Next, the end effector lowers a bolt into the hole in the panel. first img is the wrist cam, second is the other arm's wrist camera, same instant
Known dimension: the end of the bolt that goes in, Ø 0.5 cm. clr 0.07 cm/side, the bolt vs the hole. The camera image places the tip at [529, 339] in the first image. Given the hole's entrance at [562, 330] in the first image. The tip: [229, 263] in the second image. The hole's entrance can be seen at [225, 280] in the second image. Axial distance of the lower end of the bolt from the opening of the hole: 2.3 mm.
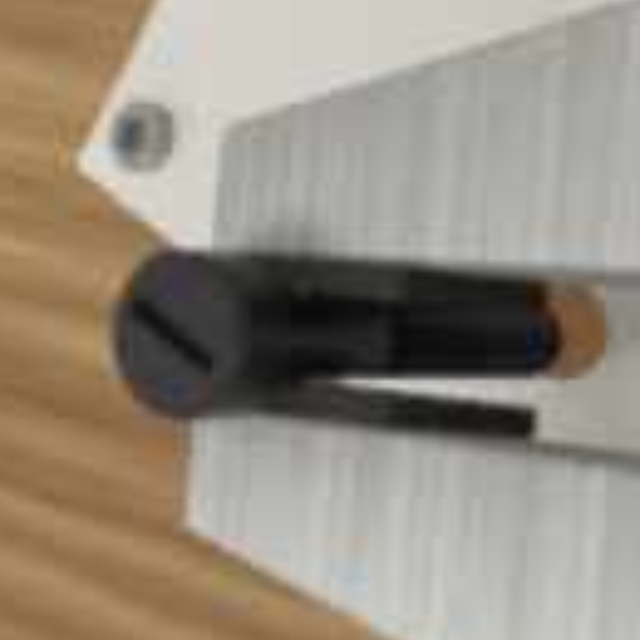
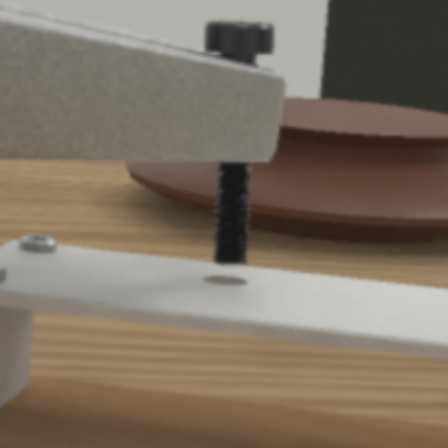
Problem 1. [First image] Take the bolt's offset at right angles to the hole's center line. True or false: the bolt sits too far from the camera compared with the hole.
True
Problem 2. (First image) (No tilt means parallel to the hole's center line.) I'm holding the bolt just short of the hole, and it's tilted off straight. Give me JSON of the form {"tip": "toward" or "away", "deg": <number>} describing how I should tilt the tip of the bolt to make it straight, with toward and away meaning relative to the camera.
{"tip": "toward", "deg": 2}
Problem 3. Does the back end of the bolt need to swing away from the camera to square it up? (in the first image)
Yes
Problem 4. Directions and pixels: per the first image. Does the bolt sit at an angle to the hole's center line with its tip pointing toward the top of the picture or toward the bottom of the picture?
up
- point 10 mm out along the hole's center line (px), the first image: [462, 321]
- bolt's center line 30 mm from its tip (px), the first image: [211, 334]
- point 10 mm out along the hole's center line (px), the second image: [231, 209]
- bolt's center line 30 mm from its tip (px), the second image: [239, 45]
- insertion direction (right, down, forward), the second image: [-0.09, 0.99, 0.14]
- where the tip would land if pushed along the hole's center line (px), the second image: [228, 279]
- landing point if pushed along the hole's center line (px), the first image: [551, 341]
